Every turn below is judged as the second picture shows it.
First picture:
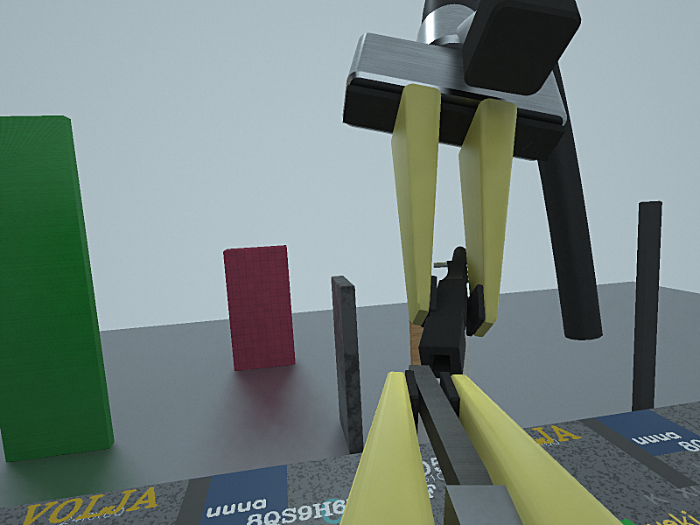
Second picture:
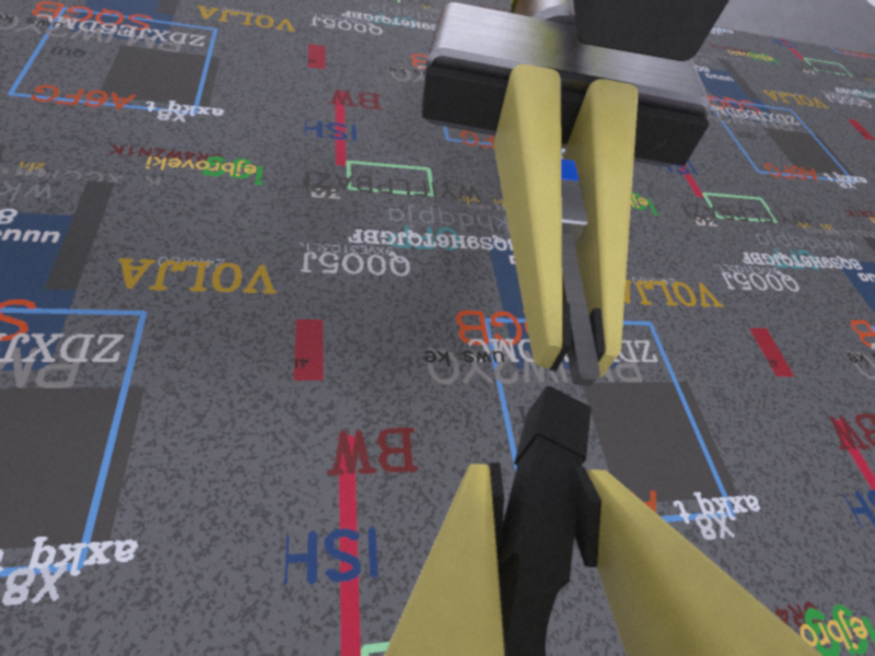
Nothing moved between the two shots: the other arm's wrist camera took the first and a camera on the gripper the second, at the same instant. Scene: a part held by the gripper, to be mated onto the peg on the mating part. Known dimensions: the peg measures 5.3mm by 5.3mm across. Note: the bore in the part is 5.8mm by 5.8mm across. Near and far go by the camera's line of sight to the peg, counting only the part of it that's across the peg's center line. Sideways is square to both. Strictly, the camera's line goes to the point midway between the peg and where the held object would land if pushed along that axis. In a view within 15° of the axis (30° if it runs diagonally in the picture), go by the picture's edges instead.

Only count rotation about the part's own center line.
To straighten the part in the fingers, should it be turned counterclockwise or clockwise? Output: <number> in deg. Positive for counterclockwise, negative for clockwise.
22
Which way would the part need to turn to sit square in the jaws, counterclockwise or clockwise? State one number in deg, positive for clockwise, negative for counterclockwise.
-22
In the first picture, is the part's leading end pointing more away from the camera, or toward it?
toward
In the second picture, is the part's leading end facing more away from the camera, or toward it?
away
